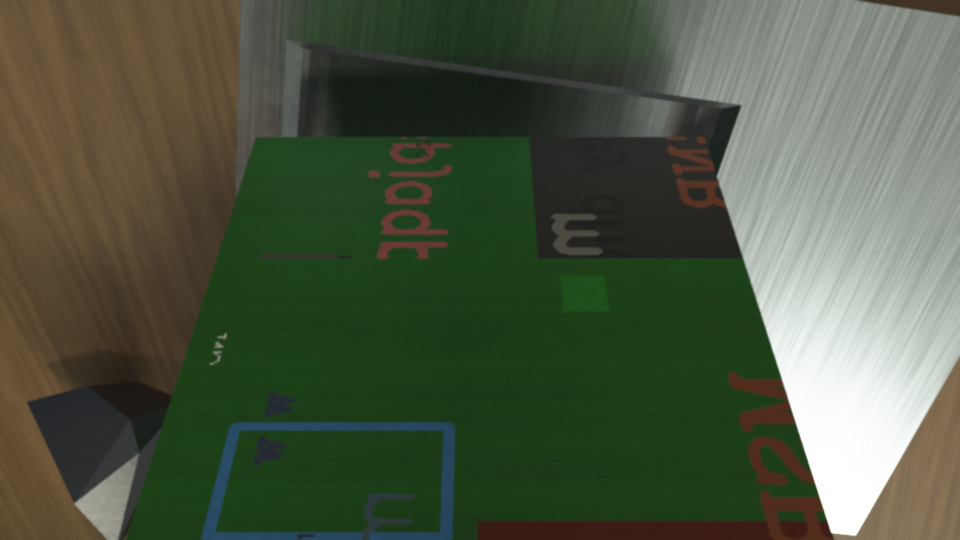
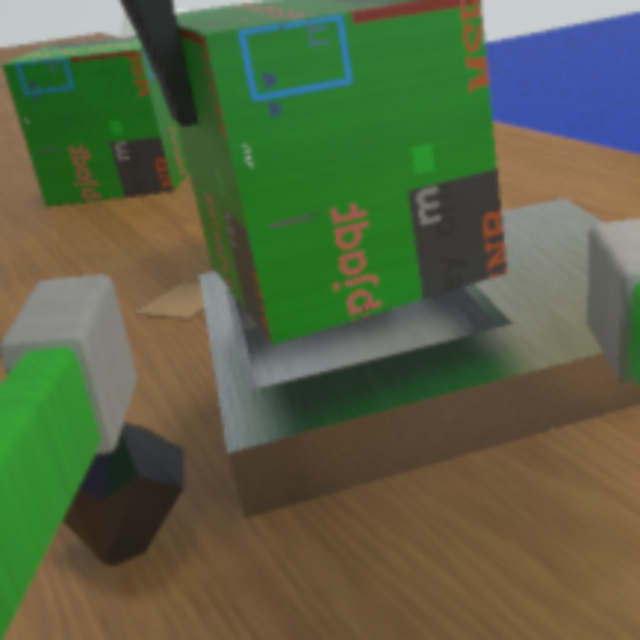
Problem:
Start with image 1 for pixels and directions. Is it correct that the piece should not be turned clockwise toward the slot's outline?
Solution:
No
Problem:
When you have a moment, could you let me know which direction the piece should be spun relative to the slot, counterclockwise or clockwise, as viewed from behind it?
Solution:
Clockwise
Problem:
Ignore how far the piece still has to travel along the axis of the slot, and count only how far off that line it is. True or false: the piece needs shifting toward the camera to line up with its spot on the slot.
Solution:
True
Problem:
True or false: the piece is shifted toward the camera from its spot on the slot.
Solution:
False
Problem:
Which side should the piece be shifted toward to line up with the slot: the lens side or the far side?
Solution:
the lens side
